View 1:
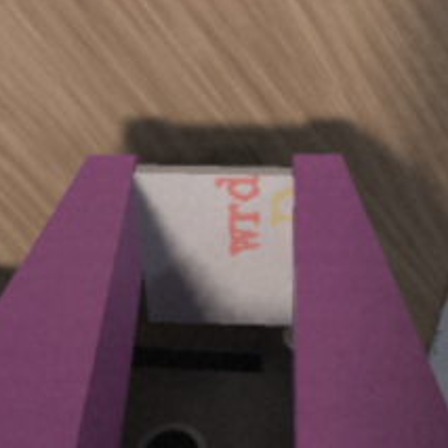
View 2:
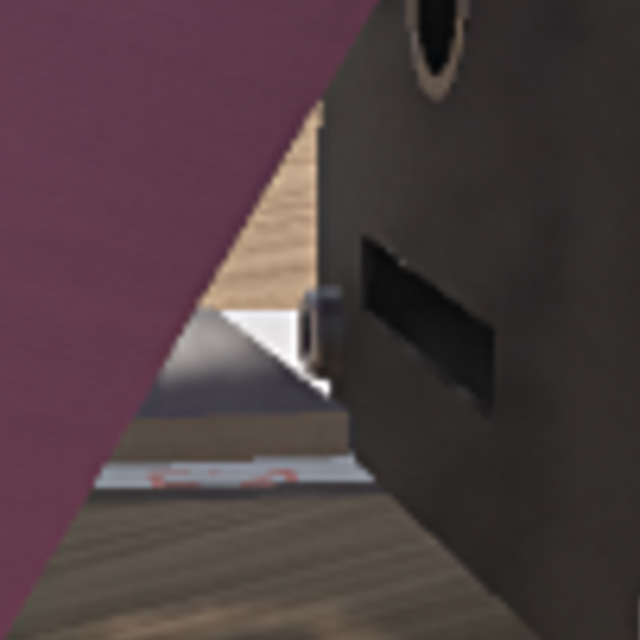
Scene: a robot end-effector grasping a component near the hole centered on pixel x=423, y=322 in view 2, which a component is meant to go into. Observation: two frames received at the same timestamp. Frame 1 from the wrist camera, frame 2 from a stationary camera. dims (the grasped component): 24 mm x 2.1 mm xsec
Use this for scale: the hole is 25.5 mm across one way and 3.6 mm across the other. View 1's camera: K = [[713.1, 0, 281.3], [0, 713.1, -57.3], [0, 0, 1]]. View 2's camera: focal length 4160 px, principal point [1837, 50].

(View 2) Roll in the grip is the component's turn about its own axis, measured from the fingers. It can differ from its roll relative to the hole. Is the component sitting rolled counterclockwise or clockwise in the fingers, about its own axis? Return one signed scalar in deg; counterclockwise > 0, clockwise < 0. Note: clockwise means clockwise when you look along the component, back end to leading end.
-2

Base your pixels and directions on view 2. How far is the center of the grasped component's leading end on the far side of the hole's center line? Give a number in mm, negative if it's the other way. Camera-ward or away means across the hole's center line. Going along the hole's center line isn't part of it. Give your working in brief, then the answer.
View 2: leading end at [282, 379], hole at [423, 322]
View 1: leading end at [221, 318], hole at [185, 357]
Let g be the gap along the axis, d the offset away from view 2's camera, and s the offset downward in view 2
s ≈ 2.5 mm
In view 2 it looks 6.4 mm out along the axis: 0.97 g + 0.23 d = 6.4
In view 1 it looks 5.9 mm across the axis (right is positive): 1.0 d - 0.06 s = 5.9
Solving: g = 5.2 mm, d = 6.1 mm
So: 6.1

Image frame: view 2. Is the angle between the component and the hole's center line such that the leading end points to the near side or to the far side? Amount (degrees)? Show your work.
If it were straight, the component would be seen about 79° from end-on
It's seen about 75° from end-on
Its back end leans 79 - 75 = 4° to the near side, so its leading end points to the far side
So: 4 degrees to the far side
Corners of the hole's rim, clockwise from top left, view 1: [112, 344], [262, 351], [261, 371], [107, 364]
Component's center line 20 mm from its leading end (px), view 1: [216, 230]
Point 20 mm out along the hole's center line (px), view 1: [185, 269]
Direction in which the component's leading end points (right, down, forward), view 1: [0.00, 0.91, 0.41]
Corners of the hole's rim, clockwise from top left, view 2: [364, 239], [493, 335], [490, 414], [361, 310]
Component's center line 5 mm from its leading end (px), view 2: [172, 382]
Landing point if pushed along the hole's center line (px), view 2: [393, 375]
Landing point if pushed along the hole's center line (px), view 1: [220, 339]

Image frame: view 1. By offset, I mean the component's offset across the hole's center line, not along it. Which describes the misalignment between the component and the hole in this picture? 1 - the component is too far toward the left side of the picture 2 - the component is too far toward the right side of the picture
2

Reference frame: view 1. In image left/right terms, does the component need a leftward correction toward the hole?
Yes
